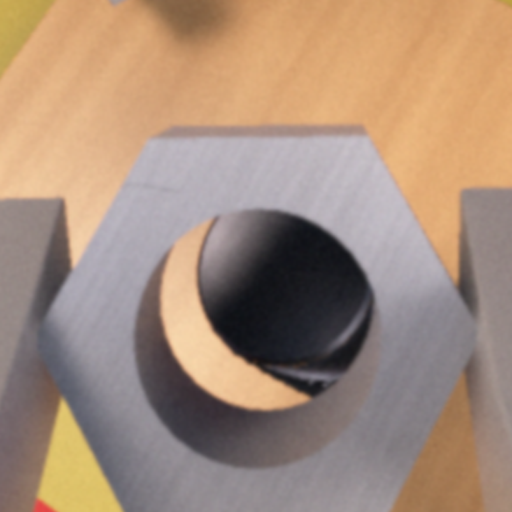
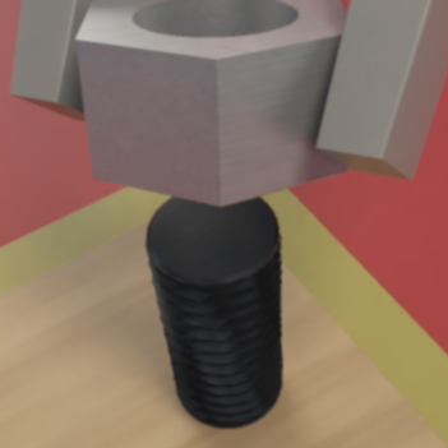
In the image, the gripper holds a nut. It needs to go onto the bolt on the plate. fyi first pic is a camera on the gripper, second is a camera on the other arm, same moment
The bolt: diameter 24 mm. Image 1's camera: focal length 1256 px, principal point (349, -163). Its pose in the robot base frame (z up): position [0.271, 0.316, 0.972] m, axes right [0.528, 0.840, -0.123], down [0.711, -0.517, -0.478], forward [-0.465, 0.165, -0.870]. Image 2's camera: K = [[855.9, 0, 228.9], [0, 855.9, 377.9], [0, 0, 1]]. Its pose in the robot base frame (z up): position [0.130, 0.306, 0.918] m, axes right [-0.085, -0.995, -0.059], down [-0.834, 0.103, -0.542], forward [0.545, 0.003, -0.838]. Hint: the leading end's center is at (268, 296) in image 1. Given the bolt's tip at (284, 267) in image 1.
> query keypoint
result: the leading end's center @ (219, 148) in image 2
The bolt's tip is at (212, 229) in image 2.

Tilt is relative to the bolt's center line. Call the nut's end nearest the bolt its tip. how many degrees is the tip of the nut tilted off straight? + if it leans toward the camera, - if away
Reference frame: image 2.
+21°
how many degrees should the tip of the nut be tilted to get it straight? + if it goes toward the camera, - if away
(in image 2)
-21°
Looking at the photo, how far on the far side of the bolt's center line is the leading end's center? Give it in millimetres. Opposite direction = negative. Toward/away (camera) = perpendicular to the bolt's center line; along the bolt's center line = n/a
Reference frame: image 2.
+5
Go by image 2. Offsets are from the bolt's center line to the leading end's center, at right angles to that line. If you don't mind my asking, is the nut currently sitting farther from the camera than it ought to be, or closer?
farther
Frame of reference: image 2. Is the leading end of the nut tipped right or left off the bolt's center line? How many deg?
Left, 4°
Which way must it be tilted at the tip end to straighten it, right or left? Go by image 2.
right
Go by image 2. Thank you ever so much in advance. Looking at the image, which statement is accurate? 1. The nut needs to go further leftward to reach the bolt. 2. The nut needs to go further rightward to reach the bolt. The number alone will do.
1
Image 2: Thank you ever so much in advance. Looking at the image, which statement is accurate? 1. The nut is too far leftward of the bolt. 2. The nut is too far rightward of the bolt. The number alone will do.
2
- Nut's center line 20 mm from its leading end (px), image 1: (258, 335)
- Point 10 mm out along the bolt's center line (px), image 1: (270, 252)
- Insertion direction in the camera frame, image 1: [0.12, 0.48, 0.87]
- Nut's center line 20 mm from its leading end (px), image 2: (215, 17)
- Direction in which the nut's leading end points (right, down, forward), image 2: [0.02, 0.80, 0.59]
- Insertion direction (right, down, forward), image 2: [0.06, 0.54, 0.84]
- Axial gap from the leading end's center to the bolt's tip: 13 mm
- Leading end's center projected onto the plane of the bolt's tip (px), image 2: (224, 207)
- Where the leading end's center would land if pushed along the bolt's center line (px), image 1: (287, 313)
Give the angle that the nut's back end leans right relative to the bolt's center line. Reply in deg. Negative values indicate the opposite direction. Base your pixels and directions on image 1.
+7
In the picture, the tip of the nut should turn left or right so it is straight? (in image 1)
right
